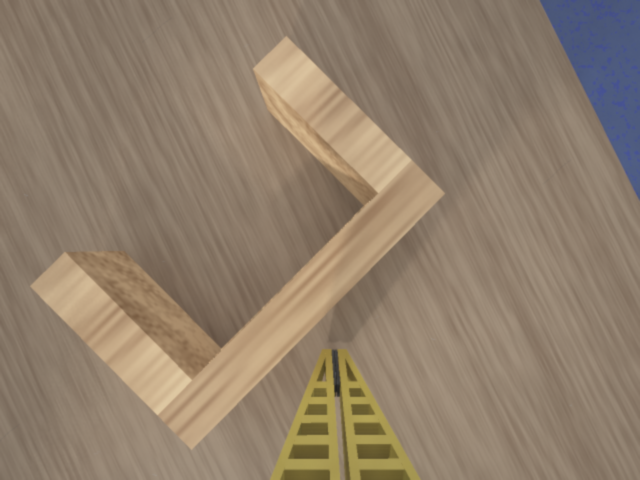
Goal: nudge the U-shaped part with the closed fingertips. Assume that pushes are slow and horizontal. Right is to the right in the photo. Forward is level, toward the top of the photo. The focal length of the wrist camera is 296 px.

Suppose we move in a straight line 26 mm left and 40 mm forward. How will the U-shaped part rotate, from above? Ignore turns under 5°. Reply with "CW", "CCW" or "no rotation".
no rotation

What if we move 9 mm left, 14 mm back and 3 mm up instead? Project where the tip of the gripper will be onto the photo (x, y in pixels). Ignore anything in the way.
(315, 387)
